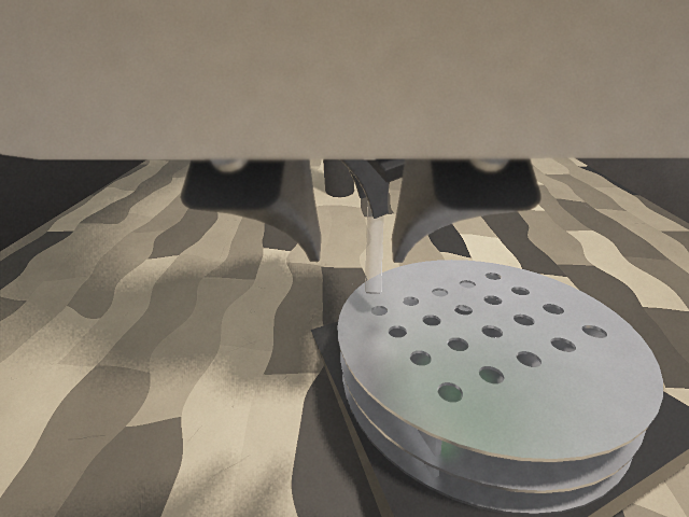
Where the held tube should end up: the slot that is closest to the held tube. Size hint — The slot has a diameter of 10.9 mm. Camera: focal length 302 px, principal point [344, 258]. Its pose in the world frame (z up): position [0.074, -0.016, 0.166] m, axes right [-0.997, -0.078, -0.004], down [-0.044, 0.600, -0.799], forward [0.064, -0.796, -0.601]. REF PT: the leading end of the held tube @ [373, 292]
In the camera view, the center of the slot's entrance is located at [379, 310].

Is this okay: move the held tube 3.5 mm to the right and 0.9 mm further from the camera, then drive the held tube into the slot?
Not yet. Tilt the held tube's tail end 4° to the left and 24° nearer to the camera, pivoting on its tip. Then make that move, and push it straight in.

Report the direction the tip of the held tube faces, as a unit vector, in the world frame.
[-0.01, 0.57, -0.82]

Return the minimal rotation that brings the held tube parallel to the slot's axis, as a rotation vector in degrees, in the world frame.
[-23, 4, 3]

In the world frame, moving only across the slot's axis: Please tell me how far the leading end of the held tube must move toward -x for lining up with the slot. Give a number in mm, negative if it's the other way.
3.5
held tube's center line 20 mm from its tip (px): [374, 261]
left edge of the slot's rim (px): [370, 310]
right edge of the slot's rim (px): [387, 310]
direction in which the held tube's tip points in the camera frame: [-0.03, 1.00, 0.04]
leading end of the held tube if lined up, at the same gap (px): [378, 291]
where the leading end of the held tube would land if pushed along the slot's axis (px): [373, 311]
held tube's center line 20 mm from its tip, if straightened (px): [371, 264]
